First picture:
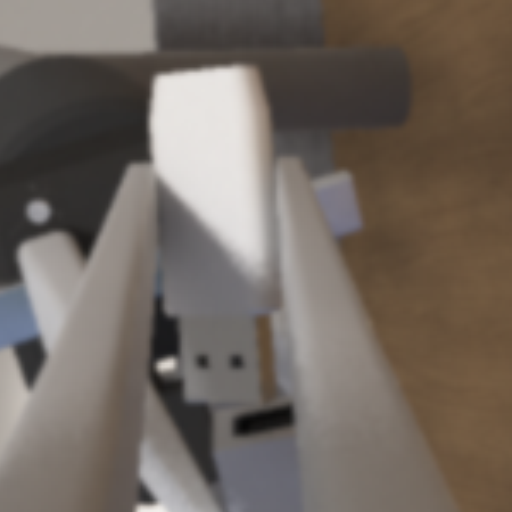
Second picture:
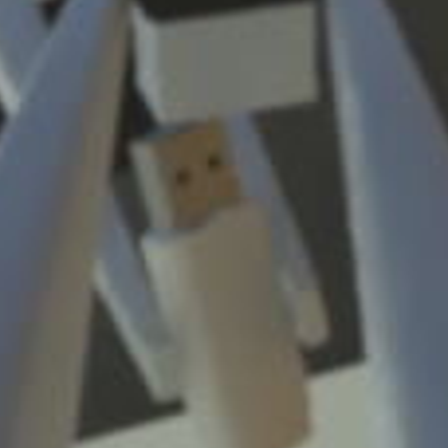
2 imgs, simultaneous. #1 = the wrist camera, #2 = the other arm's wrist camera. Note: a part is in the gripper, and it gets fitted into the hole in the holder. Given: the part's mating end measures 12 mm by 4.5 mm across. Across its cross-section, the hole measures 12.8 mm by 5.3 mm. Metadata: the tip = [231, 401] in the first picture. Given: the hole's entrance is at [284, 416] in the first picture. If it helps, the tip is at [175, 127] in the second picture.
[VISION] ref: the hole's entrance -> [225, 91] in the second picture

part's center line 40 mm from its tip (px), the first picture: [208, 104]
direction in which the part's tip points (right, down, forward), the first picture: [0.08, 1.00, -0.02]
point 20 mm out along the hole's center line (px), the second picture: [231, 232]
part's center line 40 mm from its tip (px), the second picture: [255, 421]
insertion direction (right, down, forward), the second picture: [-0.04, -0.94, -0.33]
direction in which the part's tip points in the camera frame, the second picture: [-0.25, -0.96, -0.11]
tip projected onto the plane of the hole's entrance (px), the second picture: [173, 93]
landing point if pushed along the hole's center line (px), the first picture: [239, 432]
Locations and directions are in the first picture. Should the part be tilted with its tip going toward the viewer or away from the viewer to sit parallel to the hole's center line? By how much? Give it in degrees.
away, 15°
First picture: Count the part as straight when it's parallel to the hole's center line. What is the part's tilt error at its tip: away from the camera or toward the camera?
The tip is off by 15° toward the camera.
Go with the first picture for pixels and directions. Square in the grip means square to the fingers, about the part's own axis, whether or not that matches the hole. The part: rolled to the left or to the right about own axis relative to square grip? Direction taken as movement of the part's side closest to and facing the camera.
left
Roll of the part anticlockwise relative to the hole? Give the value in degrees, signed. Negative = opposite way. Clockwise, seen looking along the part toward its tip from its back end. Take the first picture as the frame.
-27
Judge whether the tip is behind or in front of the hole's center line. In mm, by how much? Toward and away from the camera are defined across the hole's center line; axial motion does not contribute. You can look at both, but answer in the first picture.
in front, 1 mm
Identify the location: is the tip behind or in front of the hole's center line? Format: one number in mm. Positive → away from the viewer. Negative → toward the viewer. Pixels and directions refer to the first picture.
-1
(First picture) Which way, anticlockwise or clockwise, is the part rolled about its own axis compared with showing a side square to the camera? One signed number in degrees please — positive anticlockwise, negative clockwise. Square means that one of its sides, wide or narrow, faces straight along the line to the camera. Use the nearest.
-30
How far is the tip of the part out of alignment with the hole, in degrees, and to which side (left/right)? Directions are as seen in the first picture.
10 degrees, left
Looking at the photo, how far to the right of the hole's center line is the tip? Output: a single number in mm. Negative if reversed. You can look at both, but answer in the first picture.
-6
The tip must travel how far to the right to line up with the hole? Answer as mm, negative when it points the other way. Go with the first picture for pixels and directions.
6
